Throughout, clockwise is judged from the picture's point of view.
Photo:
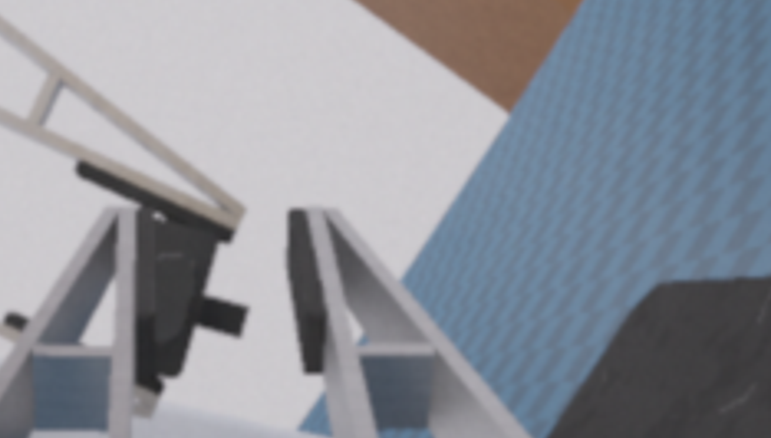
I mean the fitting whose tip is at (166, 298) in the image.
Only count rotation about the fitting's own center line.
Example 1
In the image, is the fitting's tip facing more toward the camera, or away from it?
toward

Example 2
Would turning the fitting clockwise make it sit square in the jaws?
yes
